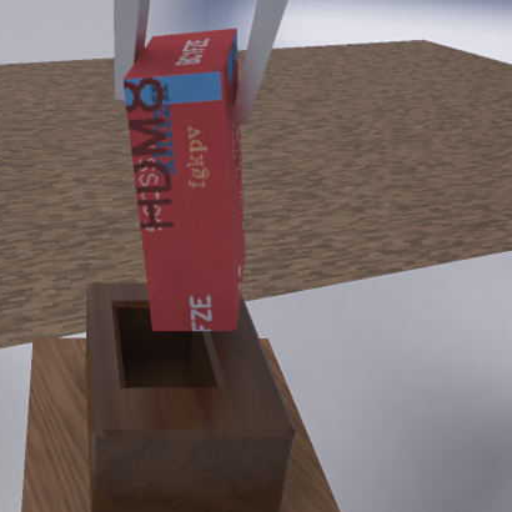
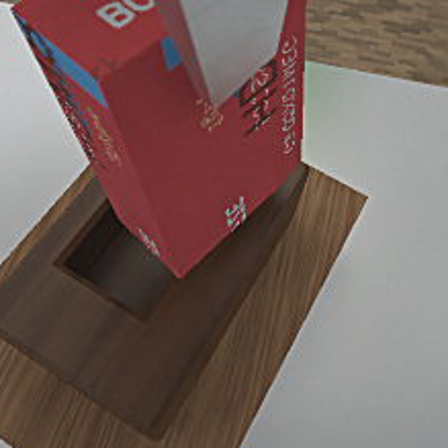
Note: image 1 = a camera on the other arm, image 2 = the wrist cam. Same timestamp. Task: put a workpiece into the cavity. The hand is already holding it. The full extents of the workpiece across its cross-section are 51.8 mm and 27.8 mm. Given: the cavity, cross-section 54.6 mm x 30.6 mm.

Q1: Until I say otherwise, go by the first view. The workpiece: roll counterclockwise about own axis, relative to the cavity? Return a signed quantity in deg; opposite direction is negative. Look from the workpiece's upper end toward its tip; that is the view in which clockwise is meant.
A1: -14

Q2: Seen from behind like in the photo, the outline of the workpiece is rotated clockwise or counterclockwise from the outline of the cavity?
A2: clockwise

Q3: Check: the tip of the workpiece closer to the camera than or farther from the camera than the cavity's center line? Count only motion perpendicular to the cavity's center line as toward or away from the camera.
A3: farther

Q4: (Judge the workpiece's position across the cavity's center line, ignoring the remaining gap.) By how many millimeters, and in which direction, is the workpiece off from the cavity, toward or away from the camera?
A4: 14 mm away from the camera

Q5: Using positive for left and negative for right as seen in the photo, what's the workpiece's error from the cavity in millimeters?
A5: -12 mm

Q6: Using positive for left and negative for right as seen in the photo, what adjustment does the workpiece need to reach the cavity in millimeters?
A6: +12 mm

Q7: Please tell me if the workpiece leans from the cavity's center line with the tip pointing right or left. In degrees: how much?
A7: 9° right

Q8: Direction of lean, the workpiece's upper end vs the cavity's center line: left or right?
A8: left

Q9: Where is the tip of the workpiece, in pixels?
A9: [201, 293]

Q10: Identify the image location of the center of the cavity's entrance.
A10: [164, 340]

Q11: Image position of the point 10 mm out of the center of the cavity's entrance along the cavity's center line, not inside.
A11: [166, 315]

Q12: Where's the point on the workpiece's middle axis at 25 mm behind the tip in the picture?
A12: [197, 229]

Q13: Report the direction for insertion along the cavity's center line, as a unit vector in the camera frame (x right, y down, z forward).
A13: [-0.03, 0.83, 0.56]

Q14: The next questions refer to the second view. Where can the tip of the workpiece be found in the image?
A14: [213, 192]

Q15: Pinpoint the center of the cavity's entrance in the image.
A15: [155, 216]

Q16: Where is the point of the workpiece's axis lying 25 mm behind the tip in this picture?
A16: [203, 146]

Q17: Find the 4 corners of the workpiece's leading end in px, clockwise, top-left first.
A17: [121, 220], [240, 122], [299, 166], [180, 277]

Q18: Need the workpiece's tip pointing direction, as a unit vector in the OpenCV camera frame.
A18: [0.03, 0.59, 0.81]

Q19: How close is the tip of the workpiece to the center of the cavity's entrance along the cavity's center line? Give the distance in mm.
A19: 12 mm

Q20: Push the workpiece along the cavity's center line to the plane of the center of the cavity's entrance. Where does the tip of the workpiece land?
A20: [212, 209]

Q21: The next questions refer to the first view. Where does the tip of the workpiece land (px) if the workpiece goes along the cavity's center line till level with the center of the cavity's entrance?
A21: [198, 323]

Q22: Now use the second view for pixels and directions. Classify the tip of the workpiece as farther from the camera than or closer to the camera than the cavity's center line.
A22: farther
